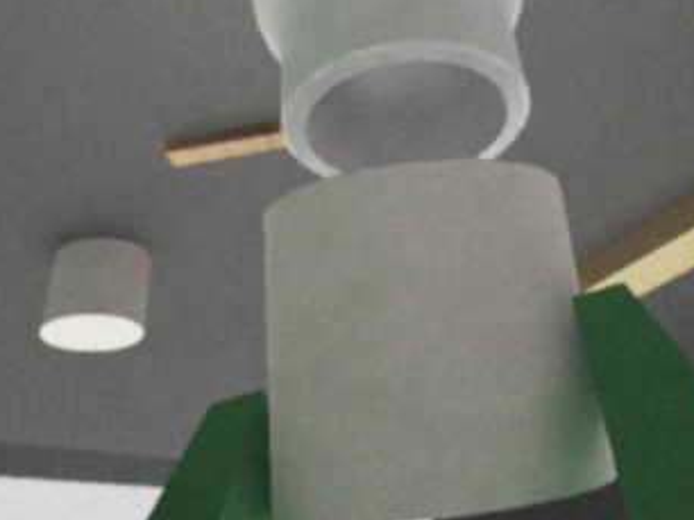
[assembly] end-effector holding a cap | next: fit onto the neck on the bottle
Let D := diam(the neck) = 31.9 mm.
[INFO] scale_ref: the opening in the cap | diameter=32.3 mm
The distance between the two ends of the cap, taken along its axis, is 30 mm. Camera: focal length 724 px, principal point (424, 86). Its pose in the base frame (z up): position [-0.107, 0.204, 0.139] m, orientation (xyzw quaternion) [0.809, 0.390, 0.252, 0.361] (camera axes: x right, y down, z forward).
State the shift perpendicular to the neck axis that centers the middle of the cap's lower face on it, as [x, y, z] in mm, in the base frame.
[-0.2, 0.9, 0.0]
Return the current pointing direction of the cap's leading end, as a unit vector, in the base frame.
[-0.20, 0.15, -0.97]
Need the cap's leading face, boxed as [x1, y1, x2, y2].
[265, 157, 558, 240]
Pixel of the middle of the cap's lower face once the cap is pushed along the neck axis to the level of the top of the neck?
(403, 130)
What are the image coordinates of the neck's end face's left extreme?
(289, 143)
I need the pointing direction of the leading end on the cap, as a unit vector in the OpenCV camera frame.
[-0.11, -0.91, 0.40]
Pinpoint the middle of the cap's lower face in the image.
(413, 205)
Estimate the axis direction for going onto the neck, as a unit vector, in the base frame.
[0.00, 0.00, -1.00]
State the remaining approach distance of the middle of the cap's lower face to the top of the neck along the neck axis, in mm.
10.9 mm
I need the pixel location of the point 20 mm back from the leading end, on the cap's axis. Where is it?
(432, 385)
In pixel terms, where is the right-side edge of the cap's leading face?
(556, 188)
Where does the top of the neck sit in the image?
(407, 126)
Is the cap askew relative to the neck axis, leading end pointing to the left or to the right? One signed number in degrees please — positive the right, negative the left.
1
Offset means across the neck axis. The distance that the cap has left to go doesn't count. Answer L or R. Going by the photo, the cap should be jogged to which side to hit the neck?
R
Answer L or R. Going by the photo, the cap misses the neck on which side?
L
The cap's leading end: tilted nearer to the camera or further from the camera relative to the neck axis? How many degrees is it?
14° nearer
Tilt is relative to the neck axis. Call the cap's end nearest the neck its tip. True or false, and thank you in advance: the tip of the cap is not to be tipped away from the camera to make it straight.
False
